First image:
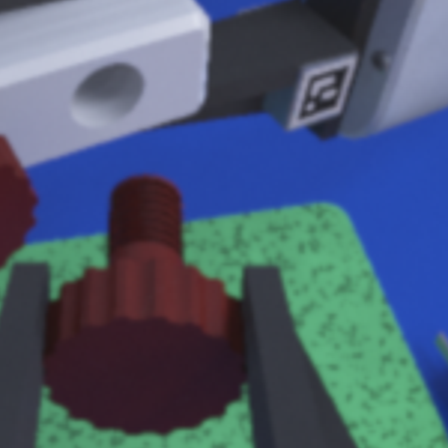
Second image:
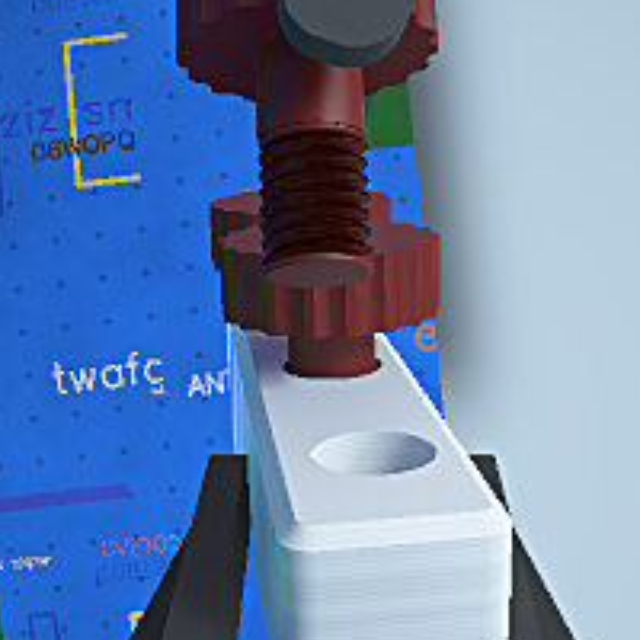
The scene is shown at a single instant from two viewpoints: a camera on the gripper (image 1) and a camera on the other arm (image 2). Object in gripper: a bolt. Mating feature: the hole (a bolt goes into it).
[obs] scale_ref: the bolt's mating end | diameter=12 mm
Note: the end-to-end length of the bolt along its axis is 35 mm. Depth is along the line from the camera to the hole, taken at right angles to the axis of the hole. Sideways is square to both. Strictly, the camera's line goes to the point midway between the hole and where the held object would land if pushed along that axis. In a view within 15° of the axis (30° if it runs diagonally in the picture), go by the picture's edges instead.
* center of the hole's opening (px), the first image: (107, 95)
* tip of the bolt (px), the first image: (145, 198)
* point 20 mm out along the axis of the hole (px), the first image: (161, 174)
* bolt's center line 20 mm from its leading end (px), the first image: (144, 296)
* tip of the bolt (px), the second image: (318, 275)
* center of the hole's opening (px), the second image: (374, 452)
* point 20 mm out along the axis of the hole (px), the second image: (371, 270)
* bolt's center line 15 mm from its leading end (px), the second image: (311, 140)
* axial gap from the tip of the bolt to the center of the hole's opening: 19.3 mm
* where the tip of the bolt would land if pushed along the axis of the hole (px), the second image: (323, 448)
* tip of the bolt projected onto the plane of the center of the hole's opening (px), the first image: (96, 122)

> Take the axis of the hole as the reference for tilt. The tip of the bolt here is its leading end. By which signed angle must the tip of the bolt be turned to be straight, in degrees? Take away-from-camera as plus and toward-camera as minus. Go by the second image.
+26°

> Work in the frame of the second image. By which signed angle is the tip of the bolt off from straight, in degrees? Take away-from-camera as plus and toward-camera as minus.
-26°

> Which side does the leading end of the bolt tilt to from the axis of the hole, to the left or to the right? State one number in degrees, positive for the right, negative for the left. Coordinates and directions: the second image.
2
